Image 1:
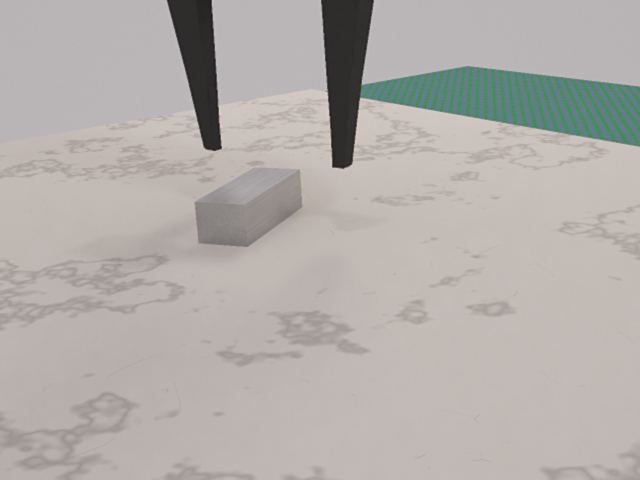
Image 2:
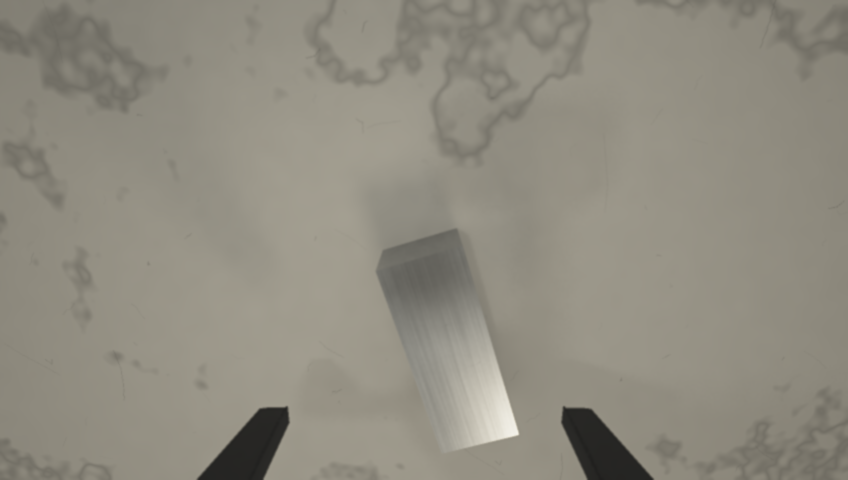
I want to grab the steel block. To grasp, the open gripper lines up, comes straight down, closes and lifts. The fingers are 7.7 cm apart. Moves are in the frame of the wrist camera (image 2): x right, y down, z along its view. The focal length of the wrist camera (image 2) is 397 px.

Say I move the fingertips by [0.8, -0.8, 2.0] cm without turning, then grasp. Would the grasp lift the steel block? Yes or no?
Yes

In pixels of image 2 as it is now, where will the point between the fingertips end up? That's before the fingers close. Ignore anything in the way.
[449, 363]

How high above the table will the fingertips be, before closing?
1.1 cm

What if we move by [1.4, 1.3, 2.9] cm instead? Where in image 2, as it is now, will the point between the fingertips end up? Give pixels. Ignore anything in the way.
[465, 415]
